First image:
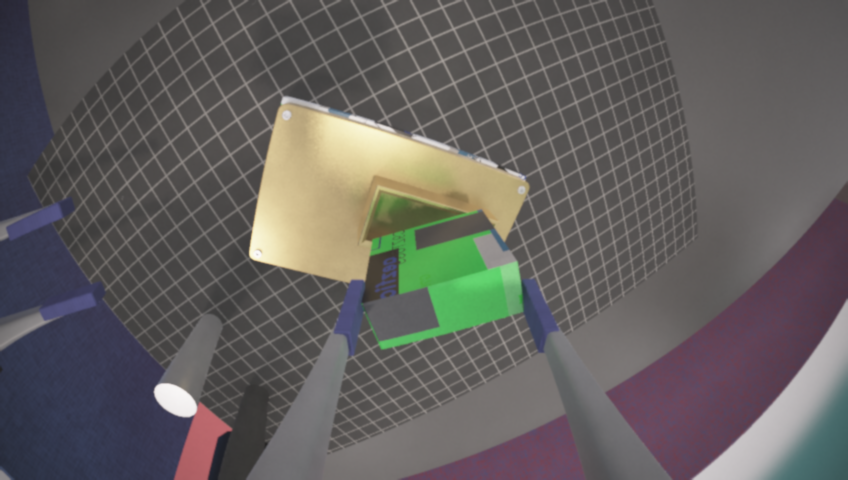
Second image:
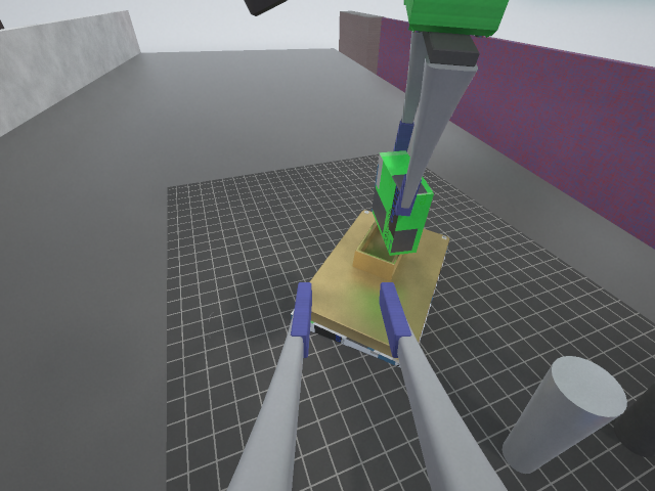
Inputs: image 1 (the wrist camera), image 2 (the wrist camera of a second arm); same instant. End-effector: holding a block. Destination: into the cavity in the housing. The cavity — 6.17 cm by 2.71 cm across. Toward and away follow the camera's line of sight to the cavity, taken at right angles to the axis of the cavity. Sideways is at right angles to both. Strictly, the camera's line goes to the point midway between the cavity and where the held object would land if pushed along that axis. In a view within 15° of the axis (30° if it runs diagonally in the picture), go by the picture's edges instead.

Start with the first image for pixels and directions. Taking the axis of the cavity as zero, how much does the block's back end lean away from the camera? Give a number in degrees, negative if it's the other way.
-6
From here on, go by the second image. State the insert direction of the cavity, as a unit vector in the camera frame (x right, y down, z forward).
[-0.08, 0.76, 0.64]
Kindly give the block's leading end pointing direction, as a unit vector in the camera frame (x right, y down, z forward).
[-0.01, 0.69, 0.72]
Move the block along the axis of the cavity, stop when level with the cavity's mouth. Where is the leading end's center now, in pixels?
(391, 235)
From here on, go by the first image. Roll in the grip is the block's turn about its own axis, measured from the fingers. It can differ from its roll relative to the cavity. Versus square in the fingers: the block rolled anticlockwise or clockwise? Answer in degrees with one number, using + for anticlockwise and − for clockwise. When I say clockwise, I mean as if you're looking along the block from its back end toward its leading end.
15
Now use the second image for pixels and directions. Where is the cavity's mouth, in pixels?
(387, 234)
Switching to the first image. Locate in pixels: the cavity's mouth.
(430, 233)
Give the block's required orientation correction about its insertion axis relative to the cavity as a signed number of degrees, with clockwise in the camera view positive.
35°
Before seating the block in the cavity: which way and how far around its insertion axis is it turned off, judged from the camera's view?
counterclockwise 35°
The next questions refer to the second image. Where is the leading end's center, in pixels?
(392, 230)
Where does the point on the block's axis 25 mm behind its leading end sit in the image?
(396, 208)
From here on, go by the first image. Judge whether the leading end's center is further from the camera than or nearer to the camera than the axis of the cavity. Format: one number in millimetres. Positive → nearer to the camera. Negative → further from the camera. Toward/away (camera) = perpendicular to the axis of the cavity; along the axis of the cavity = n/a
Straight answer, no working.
-3.0
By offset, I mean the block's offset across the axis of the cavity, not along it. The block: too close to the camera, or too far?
Too far
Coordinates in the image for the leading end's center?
(432, 243)
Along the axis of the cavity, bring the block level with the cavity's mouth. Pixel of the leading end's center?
(430, 239)
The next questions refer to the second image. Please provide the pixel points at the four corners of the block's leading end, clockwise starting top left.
(372, 211), (394, 209), (414, 252), (390, 255)
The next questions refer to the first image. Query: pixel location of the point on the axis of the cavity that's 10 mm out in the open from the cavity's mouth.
(434, 242)
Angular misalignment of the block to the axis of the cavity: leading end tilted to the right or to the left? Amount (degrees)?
5° right
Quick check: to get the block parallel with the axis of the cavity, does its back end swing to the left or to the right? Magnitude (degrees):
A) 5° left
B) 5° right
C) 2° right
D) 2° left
B
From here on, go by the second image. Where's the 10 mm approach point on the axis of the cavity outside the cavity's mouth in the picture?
(389, 225)
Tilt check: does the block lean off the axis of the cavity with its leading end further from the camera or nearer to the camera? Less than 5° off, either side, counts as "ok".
further
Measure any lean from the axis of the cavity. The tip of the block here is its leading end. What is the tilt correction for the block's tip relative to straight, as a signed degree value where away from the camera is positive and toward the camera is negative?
-7°
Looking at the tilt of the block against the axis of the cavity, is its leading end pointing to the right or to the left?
right
